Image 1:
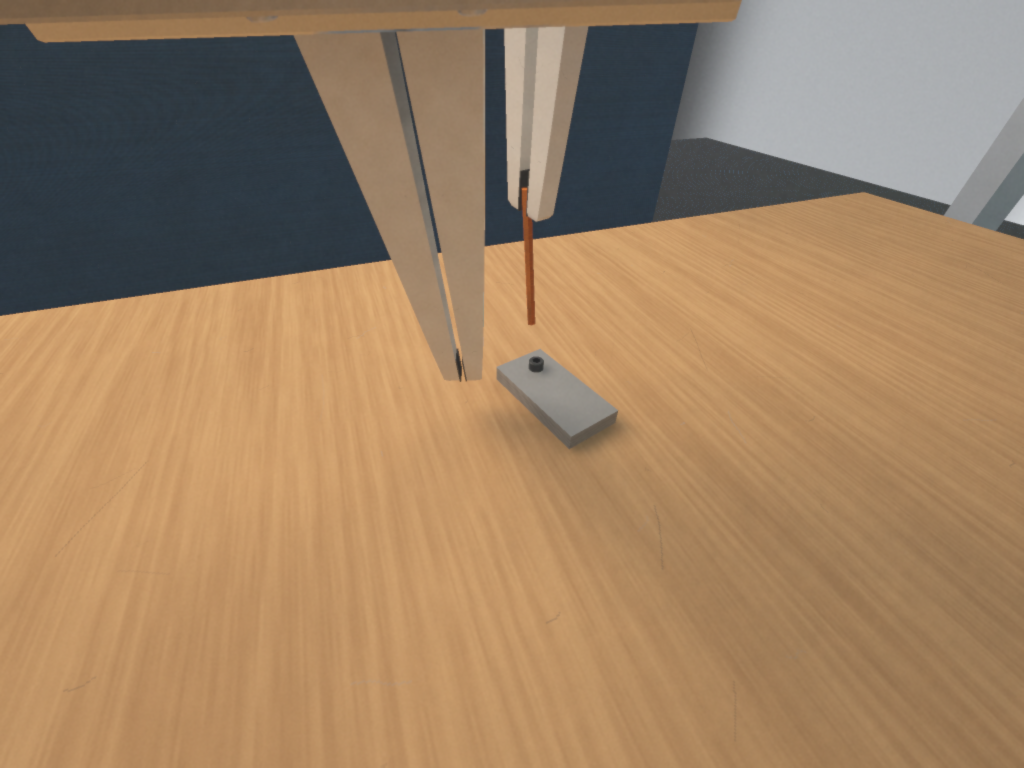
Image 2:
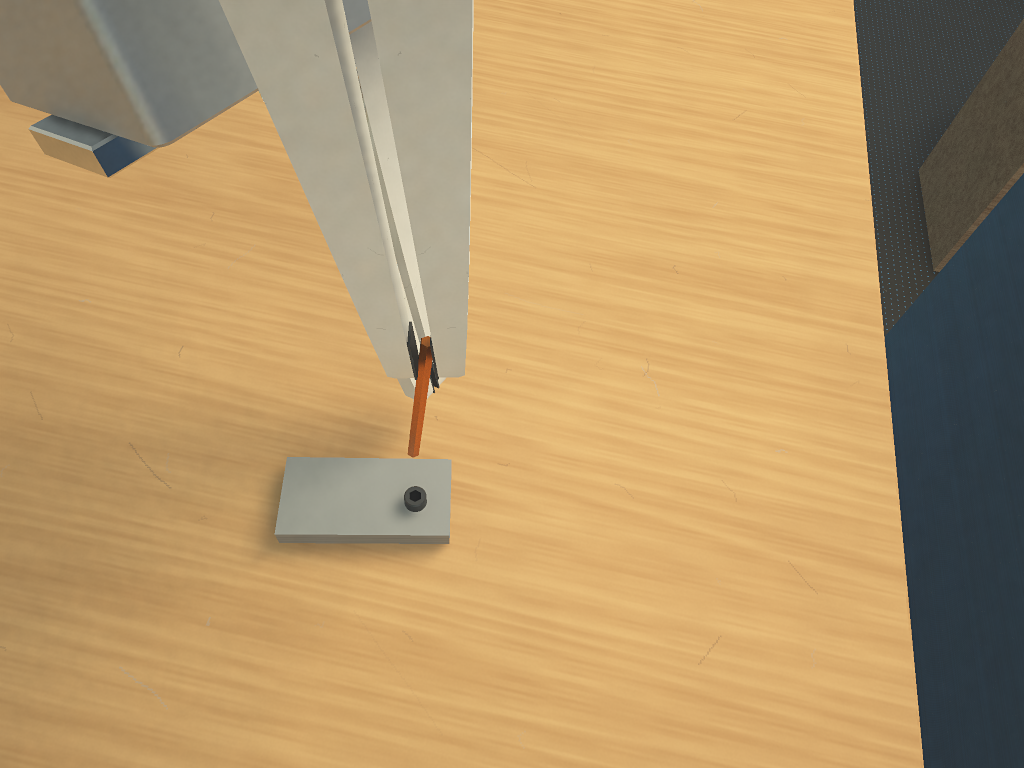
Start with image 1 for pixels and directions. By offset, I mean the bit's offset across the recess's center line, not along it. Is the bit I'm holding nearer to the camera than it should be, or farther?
It's nearer than it should be.

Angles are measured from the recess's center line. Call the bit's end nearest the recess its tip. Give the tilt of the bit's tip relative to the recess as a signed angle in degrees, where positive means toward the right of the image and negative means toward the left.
+4.8°

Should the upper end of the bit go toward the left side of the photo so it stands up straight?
No

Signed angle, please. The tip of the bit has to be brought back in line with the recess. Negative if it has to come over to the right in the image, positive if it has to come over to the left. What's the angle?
4.8°

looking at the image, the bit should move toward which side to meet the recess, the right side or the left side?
the right side

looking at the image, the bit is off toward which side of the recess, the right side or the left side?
the left side

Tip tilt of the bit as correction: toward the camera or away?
As correction, the tip should be tilted 3.4° away from the camera.
